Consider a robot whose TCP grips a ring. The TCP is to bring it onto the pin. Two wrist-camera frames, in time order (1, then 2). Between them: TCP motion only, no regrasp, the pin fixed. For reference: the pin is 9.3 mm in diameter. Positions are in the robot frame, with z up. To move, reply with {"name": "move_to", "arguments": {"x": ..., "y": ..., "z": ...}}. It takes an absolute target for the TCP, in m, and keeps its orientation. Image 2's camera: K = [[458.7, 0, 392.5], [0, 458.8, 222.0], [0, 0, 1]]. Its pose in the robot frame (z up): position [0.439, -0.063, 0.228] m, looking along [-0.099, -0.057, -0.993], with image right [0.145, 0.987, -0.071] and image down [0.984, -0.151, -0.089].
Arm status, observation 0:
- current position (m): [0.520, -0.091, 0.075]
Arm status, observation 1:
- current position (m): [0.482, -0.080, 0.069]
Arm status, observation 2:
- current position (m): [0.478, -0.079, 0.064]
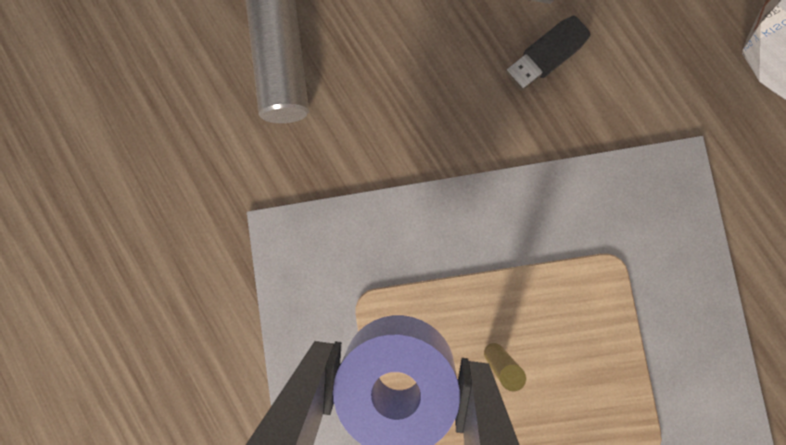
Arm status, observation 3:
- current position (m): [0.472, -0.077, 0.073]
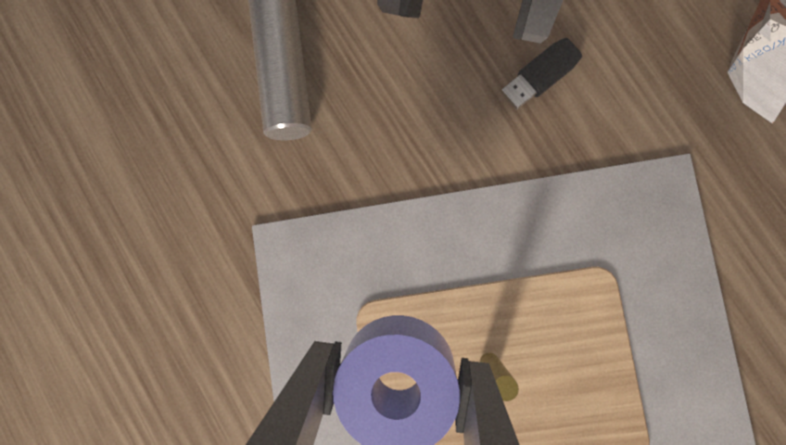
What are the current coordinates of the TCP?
[0.472, -0.077, 0.073]
